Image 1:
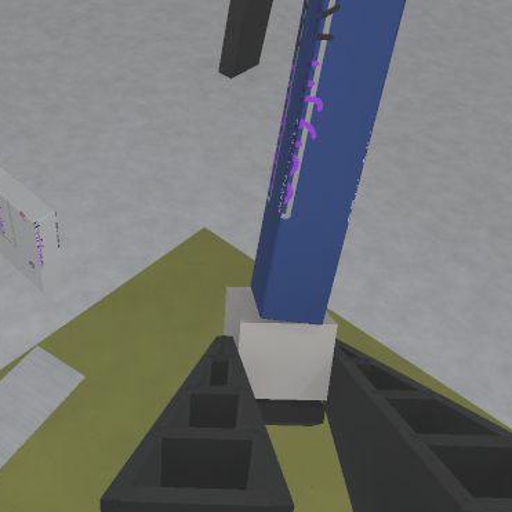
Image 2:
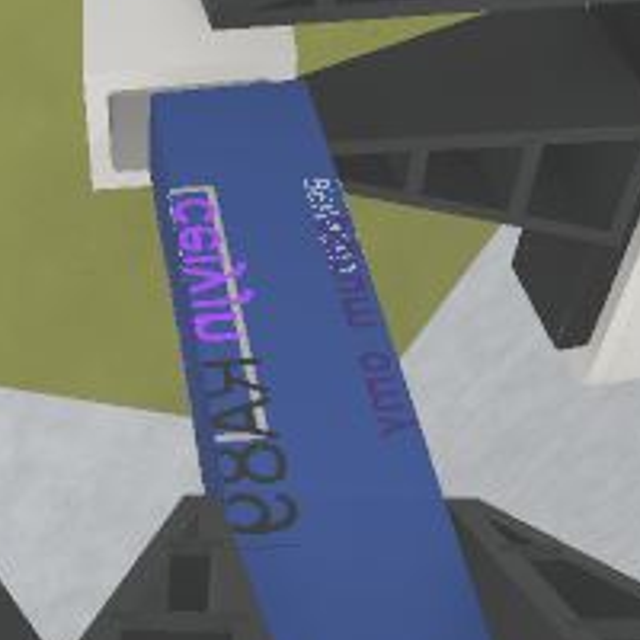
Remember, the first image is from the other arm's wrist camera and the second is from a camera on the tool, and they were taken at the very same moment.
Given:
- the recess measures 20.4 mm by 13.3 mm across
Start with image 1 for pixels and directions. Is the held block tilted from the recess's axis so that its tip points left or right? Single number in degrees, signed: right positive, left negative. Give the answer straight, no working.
-5.9
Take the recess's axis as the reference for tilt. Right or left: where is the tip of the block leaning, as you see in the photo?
left
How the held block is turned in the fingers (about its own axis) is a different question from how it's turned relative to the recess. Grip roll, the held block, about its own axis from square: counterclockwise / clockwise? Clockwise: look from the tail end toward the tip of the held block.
counterclockwise
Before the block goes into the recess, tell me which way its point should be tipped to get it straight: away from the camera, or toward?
Toward
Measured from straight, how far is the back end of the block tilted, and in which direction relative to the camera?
2.9°, toward the camera
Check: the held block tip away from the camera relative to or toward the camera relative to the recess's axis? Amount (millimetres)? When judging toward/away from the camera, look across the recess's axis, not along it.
toward, 4.3 mm
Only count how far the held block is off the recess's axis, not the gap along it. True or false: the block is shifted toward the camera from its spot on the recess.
True
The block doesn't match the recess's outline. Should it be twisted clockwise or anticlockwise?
anticlockwise
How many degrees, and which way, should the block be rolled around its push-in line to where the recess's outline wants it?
2.1° counterclockwise.
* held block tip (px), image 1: [283, 304]
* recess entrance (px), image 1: [276, 303]
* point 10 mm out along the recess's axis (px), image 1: [280, 258]
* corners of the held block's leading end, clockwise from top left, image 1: [249, 285], [303, 291], [323, 325], [260, 318]
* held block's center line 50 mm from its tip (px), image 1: [343, 33]
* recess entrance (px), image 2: [188, 127]
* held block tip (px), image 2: [225, 127]
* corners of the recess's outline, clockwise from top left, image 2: [106, 91], [272, 77], [266, 161], [112, 172]
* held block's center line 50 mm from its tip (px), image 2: [294, 412]
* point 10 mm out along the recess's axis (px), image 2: [192, 180]
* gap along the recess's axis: 1.3 mm
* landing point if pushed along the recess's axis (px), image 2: [224, 120]
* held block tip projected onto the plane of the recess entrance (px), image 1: [282, 309]
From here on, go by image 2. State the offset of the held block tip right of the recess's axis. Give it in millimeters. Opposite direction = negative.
4.5
